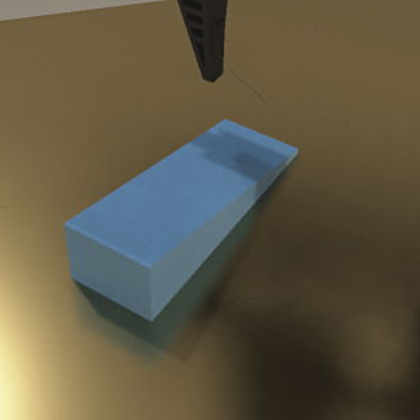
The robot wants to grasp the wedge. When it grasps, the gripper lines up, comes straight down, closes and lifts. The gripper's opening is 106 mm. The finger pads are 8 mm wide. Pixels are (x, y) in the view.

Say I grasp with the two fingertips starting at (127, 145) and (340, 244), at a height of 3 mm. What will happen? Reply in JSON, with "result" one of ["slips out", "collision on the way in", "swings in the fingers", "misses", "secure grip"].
{"result": "secure grip"}
